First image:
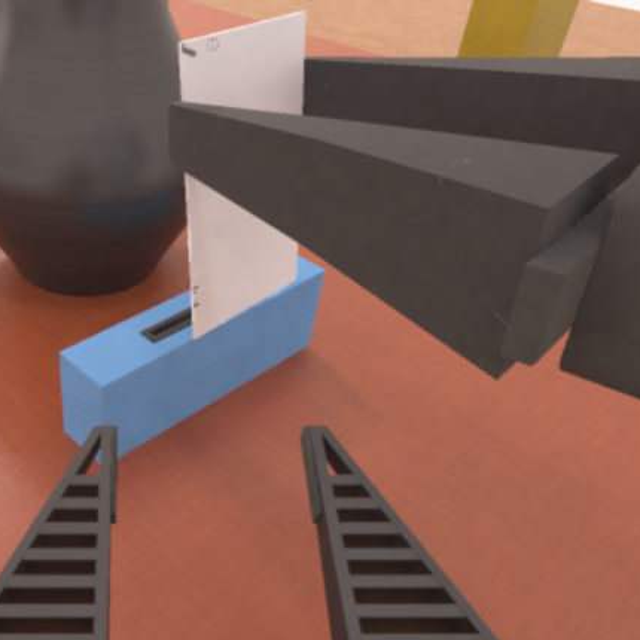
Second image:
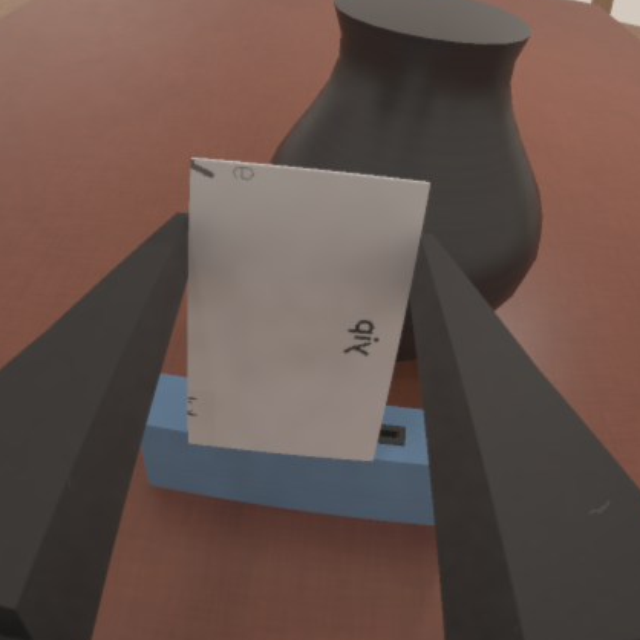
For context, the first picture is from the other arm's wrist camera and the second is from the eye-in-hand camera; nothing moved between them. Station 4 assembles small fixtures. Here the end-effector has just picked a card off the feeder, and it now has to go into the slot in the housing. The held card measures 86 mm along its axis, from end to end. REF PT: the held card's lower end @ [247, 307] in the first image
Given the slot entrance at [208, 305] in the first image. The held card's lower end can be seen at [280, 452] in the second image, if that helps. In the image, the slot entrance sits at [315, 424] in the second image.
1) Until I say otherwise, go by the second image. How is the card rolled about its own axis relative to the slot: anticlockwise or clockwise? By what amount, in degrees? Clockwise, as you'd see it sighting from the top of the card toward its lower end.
5° anticlockwise
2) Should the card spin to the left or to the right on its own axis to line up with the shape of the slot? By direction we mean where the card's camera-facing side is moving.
left
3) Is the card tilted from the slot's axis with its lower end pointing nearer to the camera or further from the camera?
nearer
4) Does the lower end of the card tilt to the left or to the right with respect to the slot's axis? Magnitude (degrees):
1° left
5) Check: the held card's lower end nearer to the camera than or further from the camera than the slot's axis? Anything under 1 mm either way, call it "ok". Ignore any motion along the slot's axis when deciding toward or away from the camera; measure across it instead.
nearer
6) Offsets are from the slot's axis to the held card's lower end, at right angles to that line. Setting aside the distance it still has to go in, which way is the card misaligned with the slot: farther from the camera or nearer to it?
Nearer
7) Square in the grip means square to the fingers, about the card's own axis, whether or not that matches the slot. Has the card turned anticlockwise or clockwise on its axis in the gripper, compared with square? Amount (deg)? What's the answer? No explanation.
0°
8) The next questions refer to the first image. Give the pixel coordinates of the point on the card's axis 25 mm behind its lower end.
[247, 237]
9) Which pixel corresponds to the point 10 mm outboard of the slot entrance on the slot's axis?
[210, 282]
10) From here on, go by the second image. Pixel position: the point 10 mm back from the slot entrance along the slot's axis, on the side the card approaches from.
[317, 404]
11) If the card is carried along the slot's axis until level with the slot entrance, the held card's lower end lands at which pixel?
[278, 483]
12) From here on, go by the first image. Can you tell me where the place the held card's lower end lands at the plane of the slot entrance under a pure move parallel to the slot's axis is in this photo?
[242, 346]
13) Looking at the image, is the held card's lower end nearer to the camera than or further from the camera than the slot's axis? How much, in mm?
23.4 mm nearer
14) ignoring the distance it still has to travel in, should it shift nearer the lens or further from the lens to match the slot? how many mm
further from the lens, 23.4 mm
